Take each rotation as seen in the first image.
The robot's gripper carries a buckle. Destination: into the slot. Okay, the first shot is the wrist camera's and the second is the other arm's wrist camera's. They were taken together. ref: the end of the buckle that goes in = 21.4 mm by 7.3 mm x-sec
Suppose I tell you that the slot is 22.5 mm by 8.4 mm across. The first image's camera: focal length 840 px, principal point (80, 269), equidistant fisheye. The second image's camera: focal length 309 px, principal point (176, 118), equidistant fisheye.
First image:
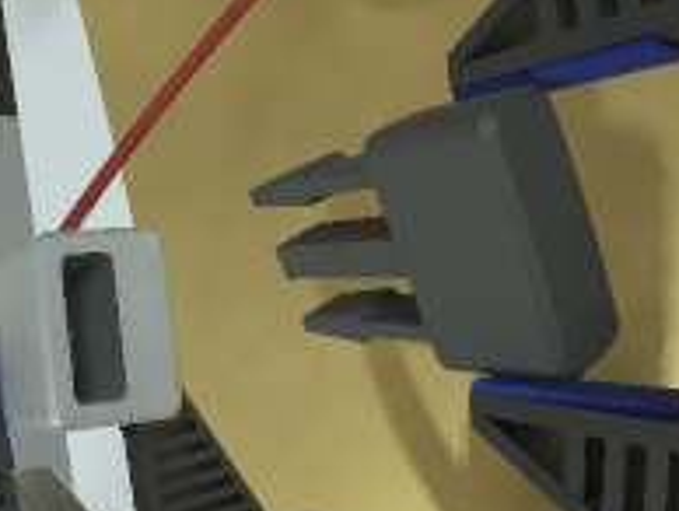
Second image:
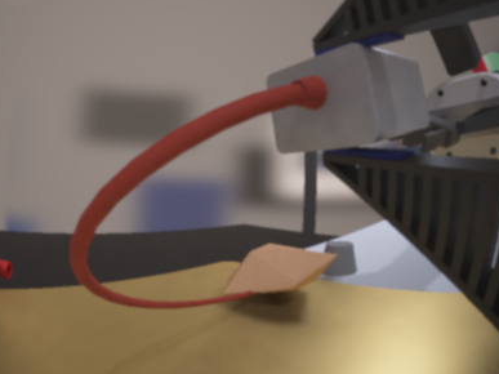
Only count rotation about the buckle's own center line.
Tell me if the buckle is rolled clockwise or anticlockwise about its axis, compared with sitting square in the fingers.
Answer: anticlockwise
